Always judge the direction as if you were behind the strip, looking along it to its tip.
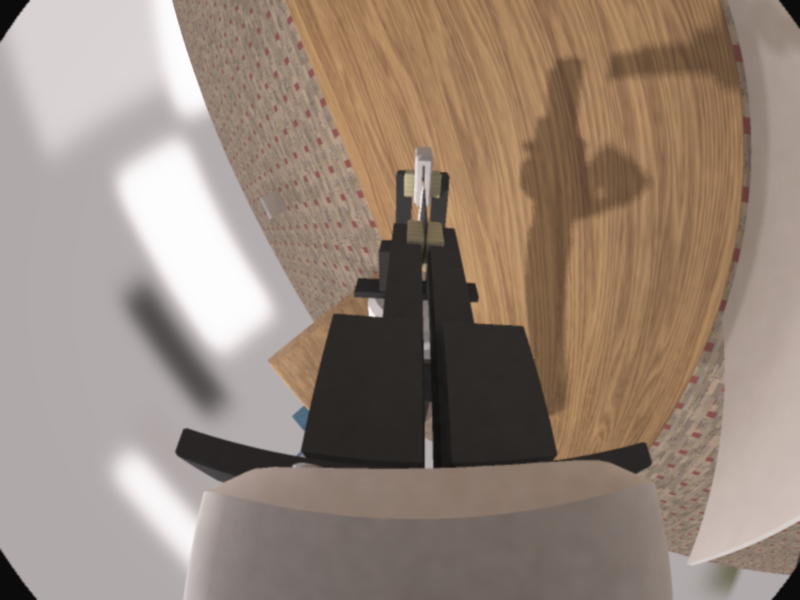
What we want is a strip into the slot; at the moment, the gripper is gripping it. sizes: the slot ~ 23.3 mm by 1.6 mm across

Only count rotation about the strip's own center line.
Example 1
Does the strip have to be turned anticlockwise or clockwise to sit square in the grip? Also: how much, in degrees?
0°

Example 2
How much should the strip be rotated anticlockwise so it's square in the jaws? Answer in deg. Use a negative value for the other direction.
0
